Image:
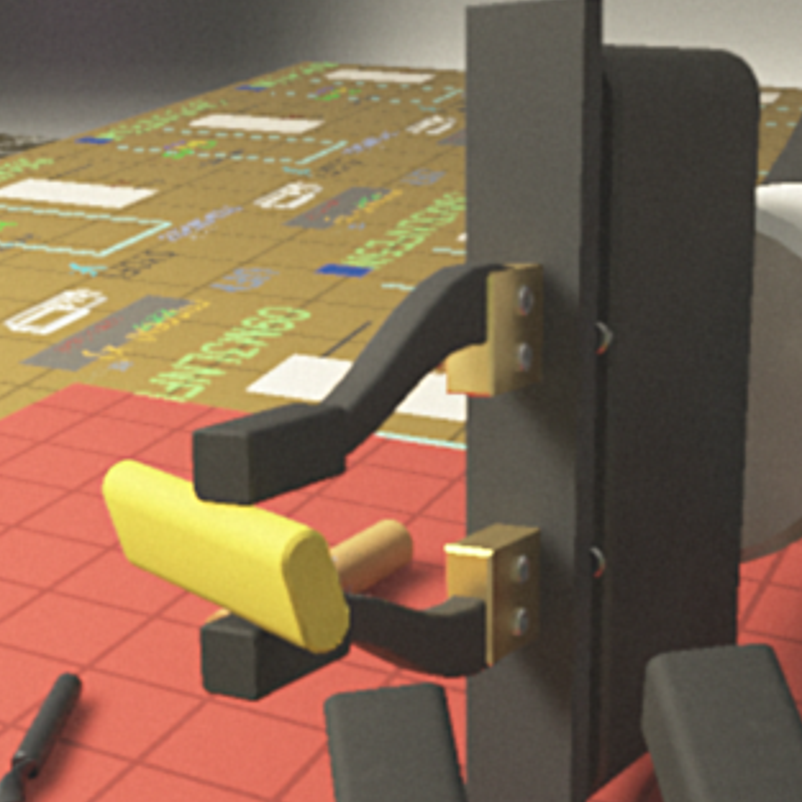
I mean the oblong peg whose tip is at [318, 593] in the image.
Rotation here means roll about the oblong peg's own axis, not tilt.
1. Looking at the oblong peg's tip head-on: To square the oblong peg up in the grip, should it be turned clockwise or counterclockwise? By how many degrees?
19 deg clockwise
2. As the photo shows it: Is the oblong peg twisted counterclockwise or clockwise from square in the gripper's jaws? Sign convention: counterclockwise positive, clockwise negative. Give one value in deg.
19
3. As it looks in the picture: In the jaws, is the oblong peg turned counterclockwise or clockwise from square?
counterclockwise
